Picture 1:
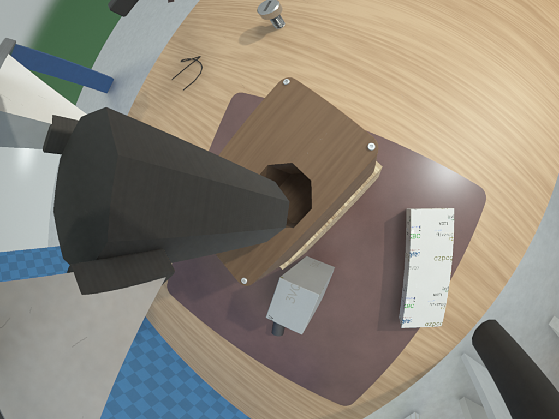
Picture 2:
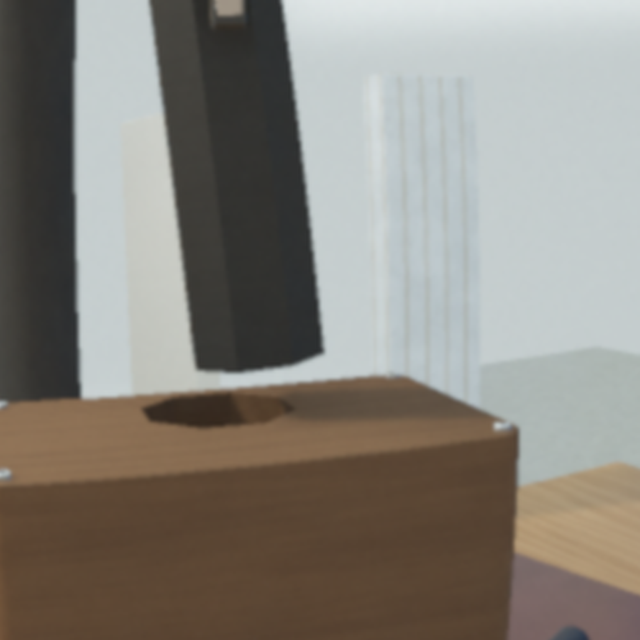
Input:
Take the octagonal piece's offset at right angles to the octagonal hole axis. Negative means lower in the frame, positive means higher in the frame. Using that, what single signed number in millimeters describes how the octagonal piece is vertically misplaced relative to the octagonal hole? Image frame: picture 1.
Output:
-9.1 mm
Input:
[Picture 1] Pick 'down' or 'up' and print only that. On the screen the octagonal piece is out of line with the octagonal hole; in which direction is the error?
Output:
down
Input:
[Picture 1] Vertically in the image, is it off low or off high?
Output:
Low
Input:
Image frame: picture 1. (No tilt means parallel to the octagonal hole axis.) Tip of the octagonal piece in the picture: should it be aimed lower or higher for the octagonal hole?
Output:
higher
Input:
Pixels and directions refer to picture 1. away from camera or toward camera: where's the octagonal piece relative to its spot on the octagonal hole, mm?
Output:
away from camera, 7.7 mm
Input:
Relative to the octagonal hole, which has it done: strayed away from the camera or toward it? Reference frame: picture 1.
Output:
away
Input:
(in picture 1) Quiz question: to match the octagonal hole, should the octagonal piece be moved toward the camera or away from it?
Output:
Toward it
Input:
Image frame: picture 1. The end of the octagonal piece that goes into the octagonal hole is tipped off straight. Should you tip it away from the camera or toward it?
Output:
toward
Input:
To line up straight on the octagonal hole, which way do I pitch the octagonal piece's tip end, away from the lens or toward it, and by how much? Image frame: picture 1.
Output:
Toward the lens, 3°
